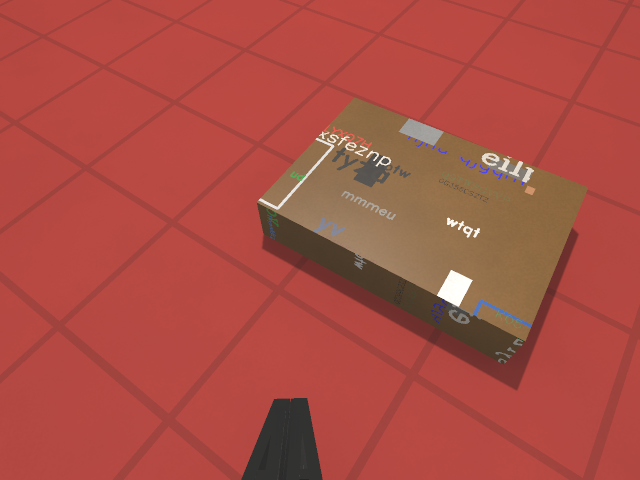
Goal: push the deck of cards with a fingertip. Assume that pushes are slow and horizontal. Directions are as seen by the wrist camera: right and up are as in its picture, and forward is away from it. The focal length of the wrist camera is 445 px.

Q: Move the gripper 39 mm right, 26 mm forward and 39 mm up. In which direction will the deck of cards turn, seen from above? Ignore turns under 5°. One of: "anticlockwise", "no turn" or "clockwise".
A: anticlockwise
